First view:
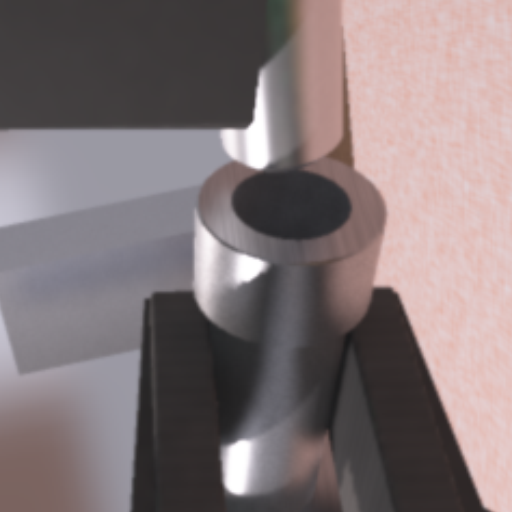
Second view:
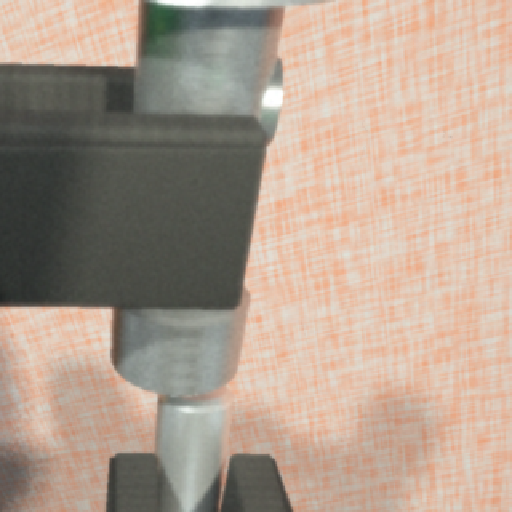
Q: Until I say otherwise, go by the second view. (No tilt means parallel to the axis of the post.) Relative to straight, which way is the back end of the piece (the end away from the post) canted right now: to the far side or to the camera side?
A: Camera side
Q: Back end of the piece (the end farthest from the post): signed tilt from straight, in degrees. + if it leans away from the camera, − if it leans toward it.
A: -8°
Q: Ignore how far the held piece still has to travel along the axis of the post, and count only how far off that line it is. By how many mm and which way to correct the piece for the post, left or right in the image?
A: 4.3 mm right
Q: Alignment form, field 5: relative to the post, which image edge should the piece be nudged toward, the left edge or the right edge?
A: Right edge
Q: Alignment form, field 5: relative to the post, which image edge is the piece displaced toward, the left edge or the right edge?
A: Left edge
